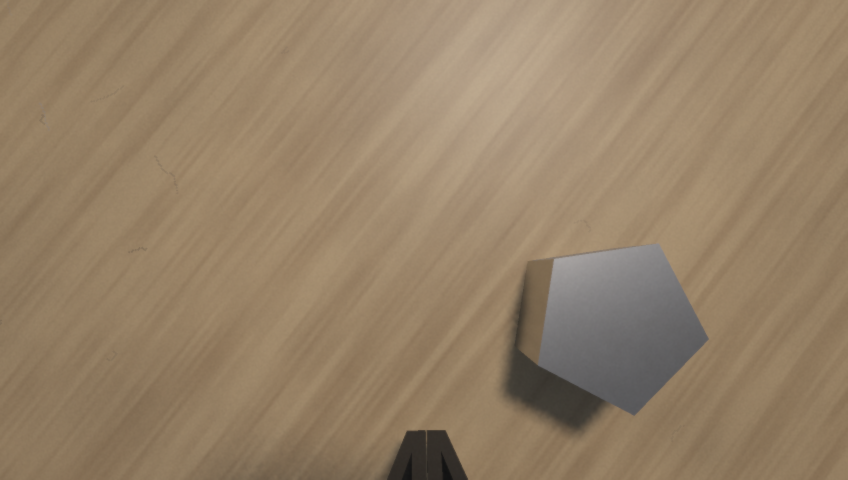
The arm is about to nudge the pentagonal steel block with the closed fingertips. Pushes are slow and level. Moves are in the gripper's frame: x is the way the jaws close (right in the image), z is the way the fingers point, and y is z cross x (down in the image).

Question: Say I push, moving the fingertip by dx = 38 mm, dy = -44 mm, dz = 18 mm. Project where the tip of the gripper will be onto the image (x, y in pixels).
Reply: (565, 266)

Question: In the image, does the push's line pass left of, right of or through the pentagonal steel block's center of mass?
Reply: Left of it

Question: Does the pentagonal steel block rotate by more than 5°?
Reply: Yes.

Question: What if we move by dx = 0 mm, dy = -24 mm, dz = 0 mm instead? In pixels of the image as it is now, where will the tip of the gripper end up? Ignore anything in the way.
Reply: (425, 373)

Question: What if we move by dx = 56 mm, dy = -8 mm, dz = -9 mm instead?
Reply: (661, 450)
